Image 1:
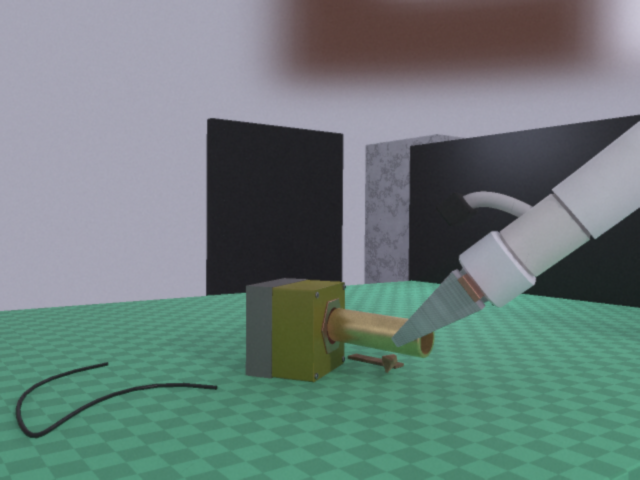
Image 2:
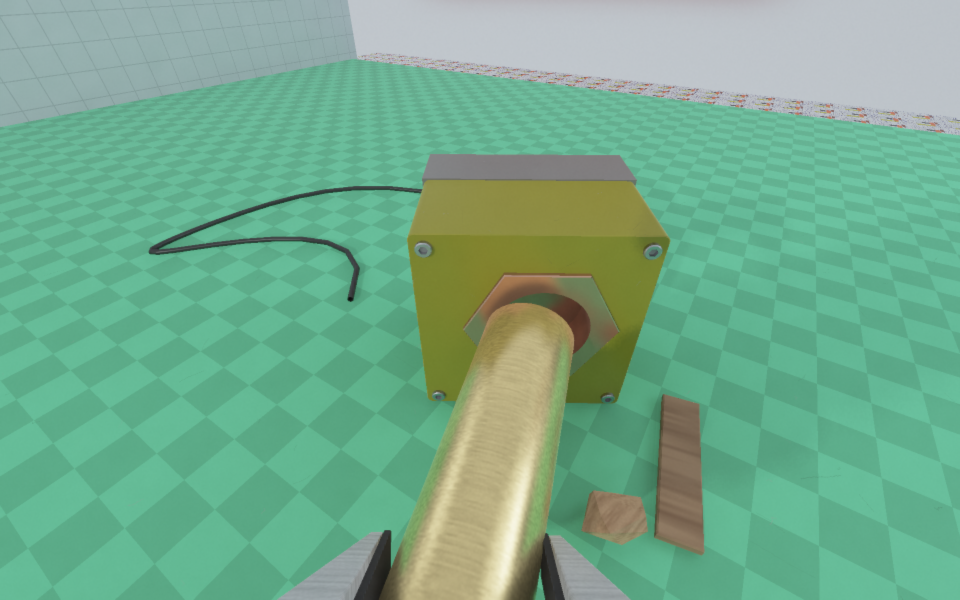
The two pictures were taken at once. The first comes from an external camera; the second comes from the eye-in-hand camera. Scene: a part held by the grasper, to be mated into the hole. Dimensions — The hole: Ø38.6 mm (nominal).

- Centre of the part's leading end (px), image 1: (337,324)
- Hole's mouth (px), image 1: (333,325)
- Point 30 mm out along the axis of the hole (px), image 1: (360,327)
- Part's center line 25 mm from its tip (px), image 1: (357,328)
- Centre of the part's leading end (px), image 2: (529,337)
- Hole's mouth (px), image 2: (541,331)
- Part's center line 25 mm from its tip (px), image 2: (514,389)
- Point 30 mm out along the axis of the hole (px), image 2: (549,392)
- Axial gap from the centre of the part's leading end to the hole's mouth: 6.0 mm
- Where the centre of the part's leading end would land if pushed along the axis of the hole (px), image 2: (527,326)
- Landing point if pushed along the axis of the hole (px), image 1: (331,324)
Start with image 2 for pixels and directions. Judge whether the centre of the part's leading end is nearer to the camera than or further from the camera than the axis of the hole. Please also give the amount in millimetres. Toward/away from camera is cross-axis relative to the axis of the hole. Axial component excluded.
3.5 mm nearer
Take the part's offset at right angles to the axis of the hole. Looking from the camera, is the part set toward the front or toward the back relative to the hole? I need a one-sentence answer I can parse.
It is set toward the front.
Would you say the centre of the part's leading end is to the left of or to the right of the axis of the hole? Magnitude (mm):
4.9 mm left
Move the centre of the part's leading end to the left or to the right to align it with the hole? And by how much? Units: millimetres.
4.9 mm right
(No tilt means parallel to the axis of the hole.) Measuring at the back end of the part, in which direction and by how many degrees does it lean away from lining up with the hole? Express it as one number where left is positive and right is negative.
+15°
